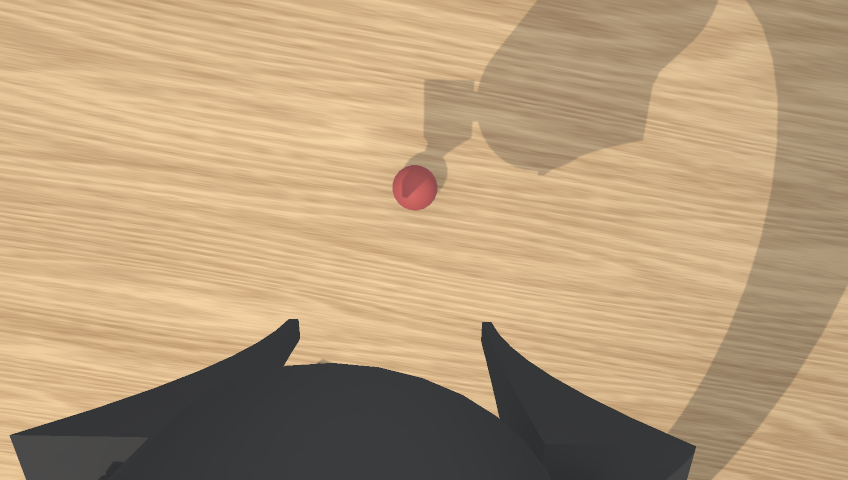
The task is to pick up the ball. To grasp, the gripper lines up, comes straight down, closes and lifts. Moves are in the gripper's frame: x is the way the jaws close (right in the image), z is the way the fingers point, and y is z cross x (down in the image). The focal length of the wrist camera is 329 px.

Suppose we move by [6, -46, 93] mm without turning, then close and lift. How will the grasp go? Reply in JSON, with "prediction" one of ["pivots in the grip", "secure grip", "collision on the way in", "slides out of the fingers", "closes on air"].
{"prediction": "slides out of the fingers"}
